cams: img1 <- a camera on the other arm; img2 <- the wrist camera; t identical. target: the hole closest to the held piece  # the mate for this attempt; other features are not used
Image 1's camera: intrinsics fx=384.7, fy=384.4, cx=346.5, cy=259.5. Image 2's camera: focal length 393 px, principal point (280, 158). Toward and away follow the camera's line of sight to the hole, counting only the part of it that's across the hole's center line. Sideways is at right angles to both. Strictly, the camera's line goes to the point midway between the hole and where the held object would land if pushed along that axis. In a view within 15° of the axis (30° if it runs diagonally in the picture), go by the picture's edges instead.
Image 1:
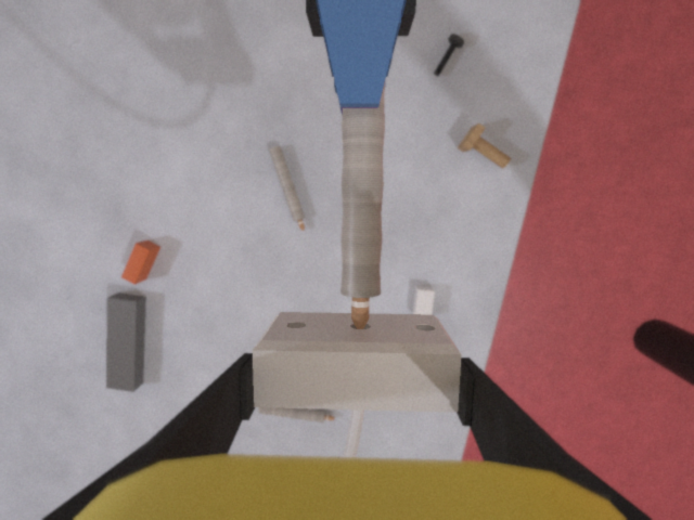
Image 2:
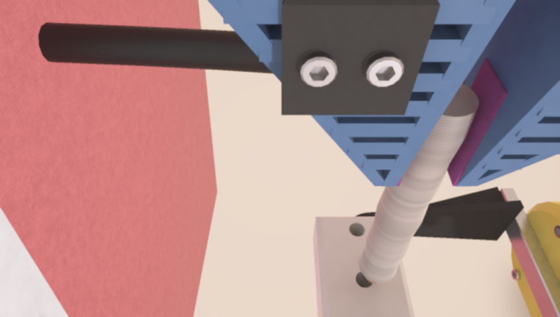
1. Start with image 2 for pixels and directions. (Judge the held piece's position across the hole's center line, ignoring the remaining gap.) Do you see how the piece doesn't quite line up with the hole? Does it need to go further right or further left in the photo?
It needs to go further left.
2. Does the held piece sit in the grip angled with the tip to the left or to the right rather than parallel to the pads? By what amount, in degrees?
0°
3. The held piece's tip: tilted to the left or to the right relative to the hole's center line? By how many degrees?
0°
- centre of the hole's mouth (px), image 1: (360, 326)
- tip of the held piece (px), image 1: (360, 328)
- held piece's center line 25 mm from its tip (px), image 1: (361, 246)
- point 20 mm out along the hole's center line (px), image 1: (361, 262)
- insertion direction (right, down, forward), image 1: [-0.01, 0.99, 0.16]
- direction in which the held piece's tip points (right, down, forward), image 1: [-0.01, 0.99, 0.16]
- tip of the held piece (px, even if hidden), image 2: (371, 279)
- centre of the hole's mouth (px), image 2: (364, 279)
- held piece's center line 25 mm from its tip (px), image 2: (386, 244)
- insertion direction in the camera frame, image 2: [0.00, 0.65, 0.76]
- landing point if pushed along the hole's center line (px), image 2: (371, 279)
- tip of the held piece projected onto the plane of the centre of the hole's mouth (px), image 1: (360, 328)
